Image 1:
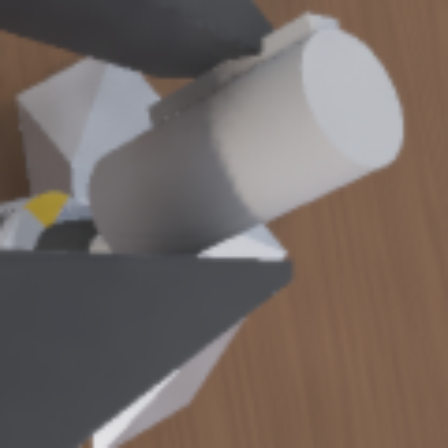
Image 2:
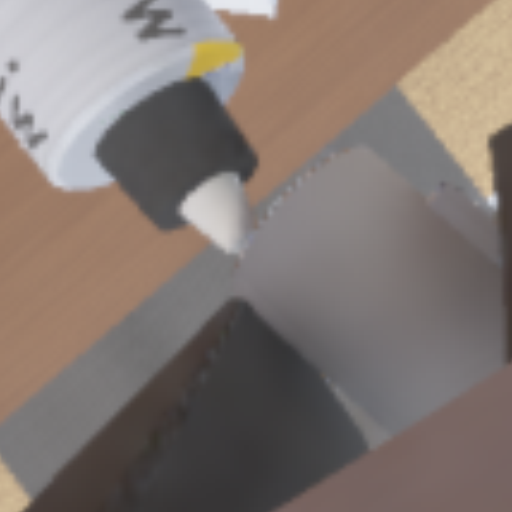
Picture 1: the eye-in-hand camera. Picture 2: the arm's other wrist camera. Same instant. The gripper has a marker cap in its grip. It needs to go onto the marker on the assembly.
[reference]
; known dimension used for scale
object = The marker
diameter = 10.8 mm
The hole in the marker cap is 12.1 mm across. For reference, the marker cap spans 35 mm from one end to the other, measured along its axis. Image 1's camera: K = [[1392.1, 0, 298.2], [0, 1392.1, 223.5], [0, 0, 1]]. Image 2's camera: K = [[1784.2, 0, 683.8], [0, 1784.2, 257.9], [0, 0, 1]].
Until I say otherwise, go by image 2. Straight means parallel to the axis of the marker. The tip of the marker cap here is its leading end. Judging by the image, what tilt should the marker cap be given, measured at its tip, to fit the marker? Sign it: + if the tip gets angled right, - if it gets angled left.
10.3°
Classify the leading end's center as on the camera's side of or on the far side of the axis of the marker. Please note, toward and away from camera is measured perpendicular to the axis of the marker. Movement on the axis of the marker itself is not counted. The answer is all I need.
Camera's side
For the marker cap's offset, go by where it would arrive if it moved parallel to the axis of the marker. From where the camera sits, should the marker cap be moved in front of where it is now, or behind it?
behind
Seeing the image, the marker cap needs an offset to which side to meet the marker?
The left
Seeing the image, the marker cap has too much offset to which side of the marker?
The right
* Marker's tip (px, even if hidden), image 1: (134, 250)
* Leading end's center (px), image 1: (138, 210)
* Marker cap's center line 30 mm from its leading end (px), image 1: (316, 116)
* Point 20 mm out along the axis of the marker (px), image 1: (256, 225)
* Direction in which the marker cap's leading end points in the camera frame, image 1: [-0.71, 0.33, 0.62]
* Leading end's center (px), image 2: (301, 220)
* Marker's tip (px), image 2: (245, 241)
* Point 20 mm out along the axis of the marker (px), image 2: (397, 438)
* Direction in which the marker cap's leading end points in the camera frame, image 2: [-0.75, -0.64, 0.14]
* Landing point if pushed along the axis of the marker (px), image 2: (289, 205)
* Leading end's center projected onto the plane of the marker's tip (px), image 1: (129, 212)
